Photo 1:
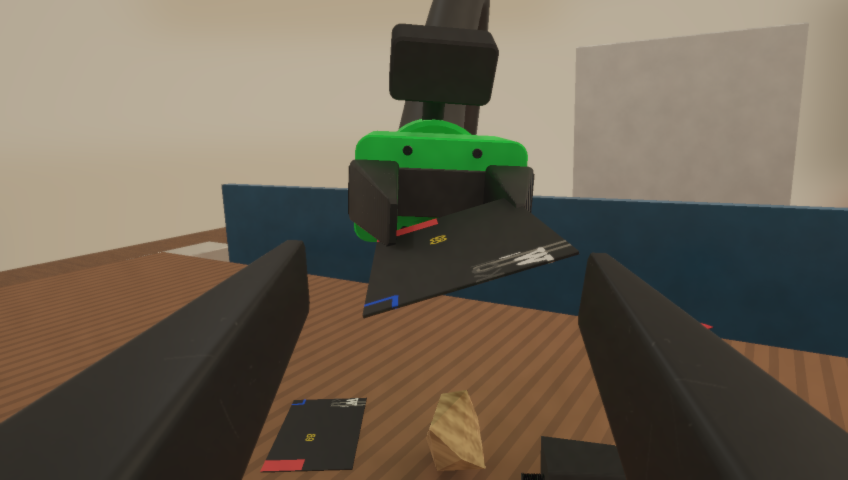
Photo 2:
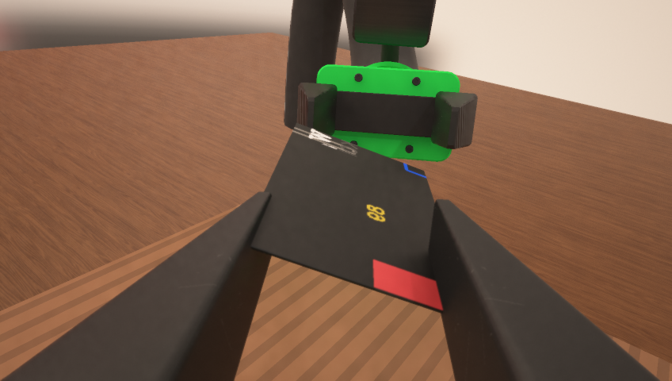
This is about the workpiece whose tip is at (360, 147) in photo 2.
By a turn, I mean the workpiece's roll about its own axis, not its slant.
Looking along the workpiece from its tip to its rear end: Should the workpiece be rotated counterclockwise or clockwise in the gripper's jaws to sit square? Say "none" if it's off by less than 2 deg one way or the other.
Clockwise
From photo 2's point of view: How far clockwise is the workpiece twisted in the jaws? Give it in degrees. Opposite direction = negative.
19
